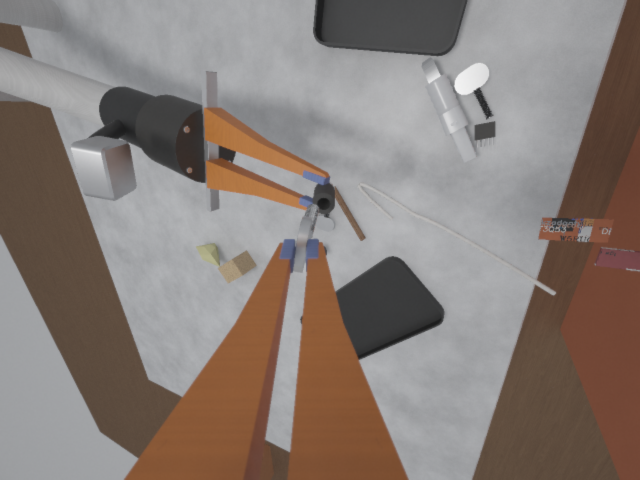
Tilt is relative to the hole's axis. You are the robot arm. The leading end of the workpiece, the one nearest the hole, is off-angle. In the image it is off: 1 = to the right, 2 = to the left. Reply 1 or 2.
1
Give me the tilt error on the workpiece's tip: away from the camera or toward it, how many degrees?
Toward the camera, 2°
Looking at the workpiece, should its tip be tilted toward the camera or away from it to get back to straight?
away
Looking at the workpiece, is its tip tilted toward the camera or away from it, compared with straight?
toward
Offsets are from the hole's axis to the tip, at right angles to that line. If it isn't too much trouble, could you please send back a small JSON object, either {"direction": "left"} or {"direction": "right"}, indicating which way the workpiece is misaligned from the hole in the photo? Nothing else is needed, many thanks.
{"direction": "left"}
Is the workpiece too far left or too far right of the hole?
left
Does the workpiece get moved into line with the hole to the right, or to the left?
right
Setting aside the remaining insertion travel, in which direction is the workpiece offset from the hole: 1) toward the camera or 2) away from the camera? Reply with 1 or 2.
1
